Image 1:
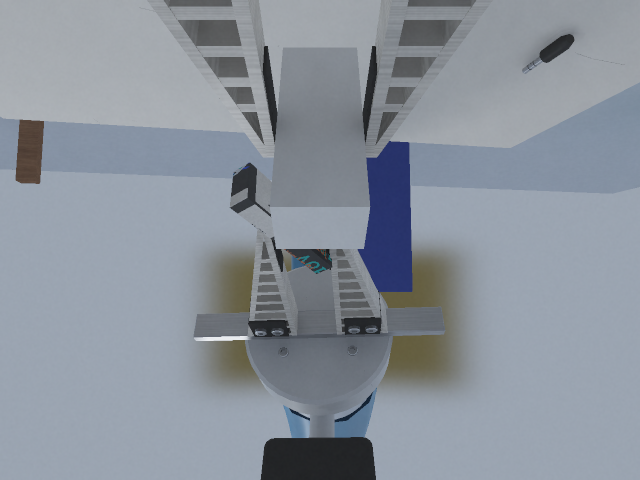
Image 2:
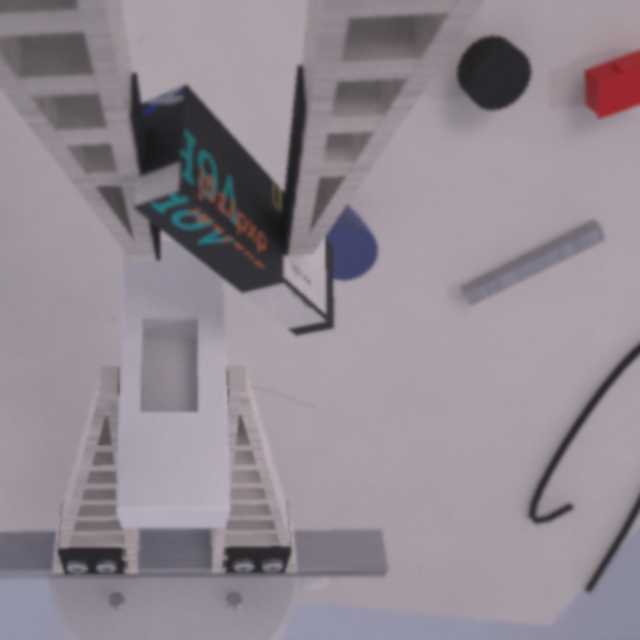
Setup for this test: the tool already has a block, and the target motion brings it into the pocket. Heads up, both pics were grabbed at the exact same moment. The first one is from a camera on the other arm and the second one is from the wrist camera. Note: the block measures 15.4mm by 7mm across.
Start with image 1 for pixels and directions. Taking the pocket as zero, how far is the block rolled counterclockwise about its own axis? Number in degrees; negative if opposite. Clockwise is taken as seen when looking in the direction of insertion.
-4

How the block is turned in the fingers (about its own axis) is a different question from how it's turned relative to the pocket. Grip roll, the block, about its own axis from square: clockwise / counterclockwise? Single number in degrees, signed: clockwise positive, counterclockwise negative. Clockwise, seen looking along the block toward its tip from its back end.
+4

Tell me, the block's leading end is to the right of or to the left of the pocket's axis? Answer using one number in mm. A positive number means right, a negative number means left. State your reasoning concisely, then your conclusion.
Tip at x=239, y=184, pocket at x=322, y=162
Gap along the axis ≈ 15.9 mm
Pushed straight in, it lands at x=230, y=145
Its miss has a component of 89.1 px left
Scale that way ≈ 3.7 px/mm
Offset = 89.1 / 3.7 = 24.1 mm
=> -24.1

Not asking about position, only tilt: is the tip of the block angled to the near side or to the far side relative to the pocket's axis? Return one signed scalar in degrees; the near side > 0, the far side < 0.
-7

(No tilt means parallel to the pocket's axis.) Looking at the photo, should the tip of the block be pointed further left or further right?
It should be pointed further right.

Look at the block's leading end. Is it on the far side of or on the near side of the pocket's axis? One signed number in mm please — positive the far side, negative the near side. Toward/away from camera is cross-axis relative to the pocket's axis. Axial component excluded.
+10.0

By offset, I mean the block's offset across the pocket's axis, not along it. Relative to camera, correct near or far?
Near

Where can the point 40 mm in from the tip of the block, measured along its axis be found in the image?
x=314, y=246

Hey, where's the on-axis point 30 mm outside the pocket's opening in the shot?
x=322, y=228

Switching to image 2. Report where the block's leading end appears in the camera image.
x=315, y=291

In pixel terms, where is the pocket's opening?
x=169, y=364

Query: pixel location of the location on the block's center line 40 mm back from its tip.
x=186, y=170

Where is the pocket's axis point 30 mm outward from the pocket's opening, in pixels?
x=167, y=282

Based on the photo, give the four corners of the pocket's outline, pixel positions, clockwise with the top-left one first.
x=141, y=318, x=197, y=318, x=198, y=411, x=140, y=411

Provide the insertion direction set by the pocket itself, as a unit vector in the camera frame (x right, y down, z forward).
[-0.02, 0.35, 0.94]

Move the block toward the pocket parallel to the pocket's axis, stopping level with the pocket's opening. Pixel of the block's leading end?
x=300, y=332
